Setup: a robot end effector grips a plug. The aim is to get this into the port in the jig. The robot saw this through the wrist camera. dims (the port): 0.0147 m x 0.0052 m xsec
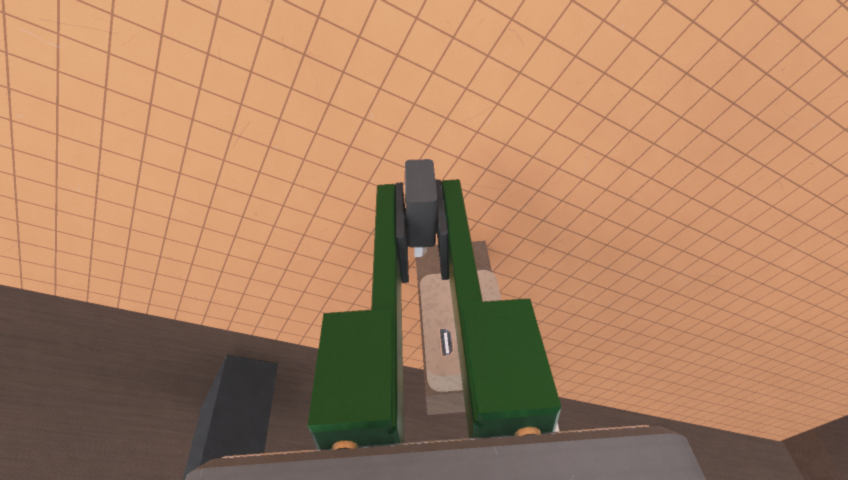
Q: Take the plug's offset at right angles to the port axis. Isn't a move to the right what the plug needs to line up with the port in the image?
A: Yes

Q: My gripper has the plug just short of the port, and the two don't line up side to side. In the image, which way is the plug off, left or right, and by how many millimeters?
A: Left, 9.1 mm

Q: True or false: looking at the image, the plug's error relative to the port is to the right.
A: False

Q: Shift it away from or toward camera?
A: Away

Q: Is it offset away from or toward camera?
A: Toward

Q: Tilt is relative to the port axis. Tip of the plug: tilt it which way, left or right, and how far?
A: 3° to the right

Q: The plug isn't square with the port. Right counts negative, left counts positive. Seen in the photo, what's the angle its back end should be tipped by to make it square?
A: 3°

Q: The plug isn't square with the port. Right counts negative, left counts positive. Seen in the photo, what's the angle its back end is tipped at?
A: -3°

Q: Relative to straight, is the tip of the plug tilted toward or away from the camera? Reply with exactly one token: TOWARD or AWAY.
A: AWAY

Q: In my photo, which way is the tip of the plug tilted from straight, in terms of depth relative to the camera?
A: Away from the camera

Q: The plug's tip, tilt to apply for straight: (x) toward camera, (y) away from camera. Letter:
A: x
